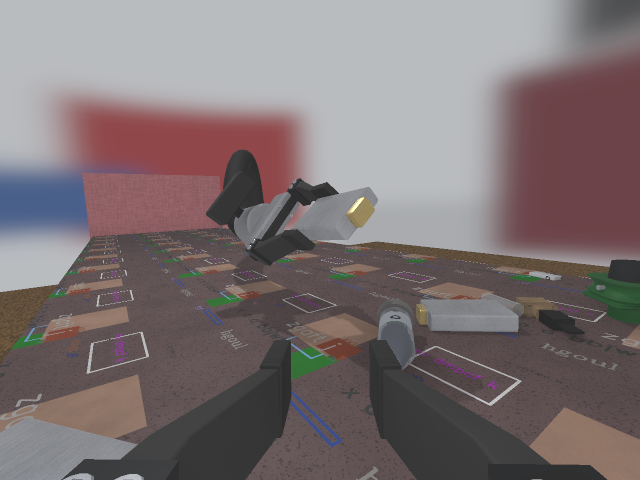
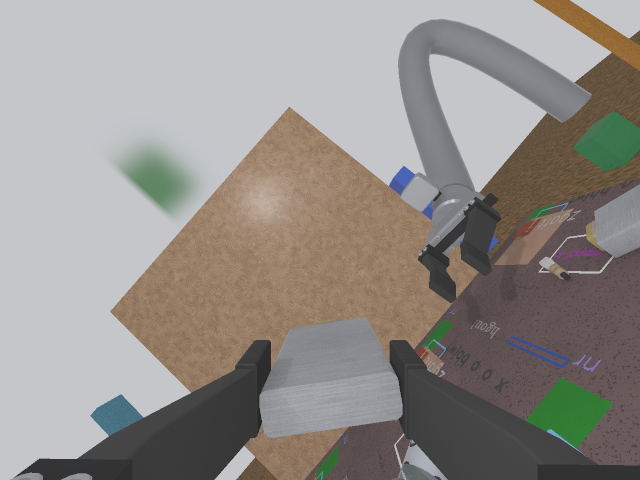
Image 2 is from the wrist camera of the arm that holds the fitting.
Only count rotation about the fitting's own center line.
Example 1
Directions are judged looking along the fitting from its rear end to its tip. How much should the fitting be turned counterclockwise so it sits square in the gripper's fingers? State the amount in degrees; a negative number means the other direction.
-9
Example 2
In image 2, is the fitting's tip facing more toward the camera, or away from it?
away
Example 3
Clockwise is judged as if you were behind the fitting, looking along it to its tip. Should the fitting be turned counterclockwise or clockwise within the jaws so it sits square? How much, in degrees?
9 degrees clockwise
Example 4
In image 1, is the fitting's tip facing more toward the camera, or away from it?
toward
